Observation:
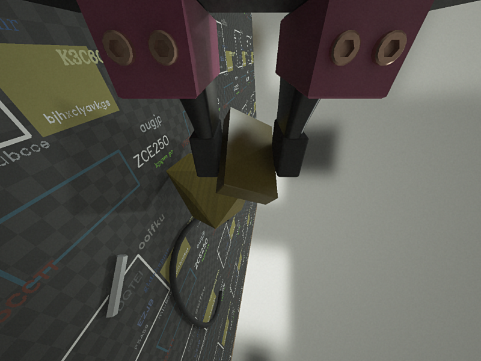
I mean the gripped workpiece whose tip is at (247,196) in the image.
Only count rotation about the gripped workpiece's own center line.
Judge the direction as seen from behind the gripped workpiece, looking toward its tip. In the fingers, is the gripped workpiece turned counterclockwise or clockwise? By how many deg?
counterclockwise, 28 deg

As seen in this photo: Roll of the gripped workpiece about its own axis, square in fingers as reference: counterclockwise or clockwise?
clockwise

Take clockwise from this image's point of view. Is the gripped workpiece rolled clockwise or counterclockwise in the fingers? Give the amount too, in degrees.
clockwise, 28 deg

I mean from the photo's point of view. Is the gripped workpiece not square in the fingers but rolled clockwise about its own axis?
yes
